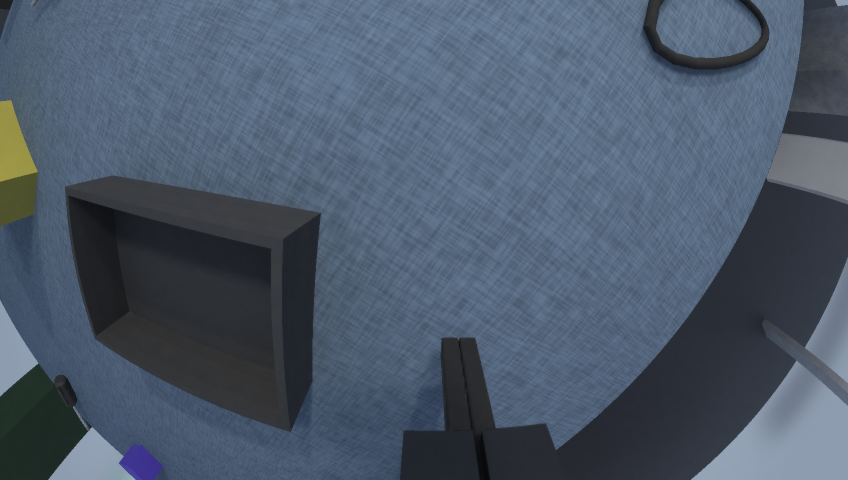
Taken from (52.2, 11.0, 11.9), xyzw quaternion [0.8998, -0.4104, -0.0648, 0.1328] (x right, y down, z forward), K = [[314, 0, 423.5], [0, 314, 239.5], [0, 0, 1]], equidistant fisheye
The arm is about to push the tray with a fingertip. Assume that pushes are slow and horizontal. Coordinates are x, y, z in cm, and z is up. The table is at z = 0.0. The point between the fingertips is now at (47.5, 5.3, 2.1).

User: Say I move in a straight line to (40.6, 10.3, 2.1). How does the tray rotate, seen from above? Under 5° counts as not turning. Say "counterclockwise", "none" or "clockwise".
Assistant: clockwise

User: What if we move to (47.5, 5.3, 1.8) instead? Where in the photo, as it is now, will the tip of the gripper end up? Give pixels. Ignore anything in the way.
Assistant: (457, 342)

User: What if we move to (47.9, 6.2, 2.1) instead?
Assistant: (448, 327)

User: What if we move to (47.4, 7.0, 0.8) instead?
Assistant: (423, 307)

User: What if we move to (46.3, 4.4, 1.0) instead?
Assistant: (450, 359)
